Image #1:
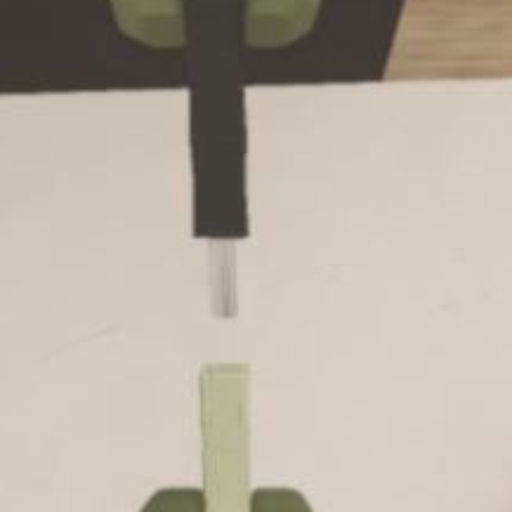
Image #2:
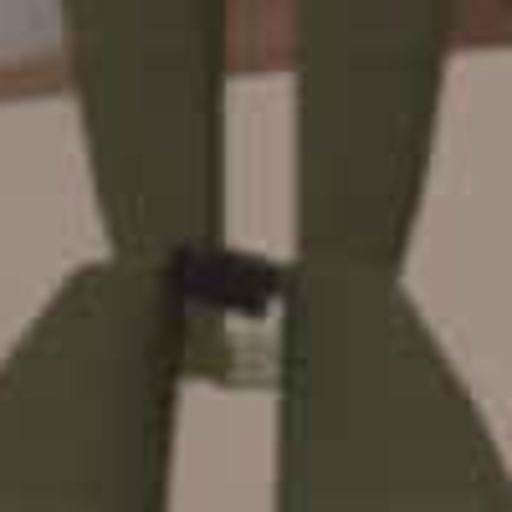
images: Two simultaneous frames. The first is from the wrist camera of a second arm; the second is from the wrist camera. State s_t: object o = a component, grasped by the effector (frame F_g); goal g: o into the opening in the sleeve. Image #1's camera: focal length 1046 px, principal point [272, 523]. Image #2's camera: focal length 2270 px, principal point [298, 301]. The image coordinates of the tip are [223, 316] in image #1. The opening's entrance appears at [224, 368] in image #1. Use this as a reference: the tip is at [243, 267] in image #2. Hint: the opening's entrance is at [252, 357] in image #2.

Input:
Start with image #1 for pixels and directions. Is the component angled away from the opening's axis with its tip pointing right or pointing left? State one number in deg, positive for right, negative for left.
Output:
1
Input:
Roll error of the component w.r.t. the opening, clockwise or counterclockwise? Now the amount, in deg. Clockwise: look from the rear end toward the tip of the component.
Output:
Hard to tell from this view: probably between 32° clockwise and 2° clockwise. A closer look or another angle would help.
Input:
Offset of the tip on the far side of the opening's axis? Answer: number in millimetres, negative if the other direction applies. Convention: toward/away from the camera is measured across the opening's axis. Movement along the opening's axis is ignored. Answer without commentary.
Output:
-8.0
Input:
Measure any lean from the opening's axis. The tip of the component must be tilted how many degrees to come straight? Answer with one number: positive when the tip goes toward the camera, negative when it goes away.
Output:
-2°
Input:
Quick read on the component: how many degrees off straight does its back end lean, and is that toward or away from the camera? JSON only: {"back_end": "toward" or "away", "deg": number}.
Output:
{"back_end": "away", "deg": 2}
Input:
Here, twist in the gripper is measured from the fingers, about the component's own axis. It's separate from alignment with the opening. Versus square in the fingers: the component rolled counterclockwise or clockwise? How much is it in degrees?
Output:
Can't tell exactly from this view: probably between 26° clockwise and 4° counterclockwise. I'd look again from closer, or from another side.
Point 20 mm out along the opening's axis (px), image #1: [221, 225]
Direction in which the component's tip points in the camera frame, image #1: [0.01, 0.91, 0.41]
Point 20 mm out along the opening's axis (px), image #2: [243, 361]
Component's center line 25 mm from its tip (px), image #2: [235, 271]
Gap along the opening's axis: 9.8 mm
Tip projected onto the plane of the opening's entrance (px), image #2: [247, 269]
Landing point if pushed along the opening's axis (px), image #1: [225, 386]
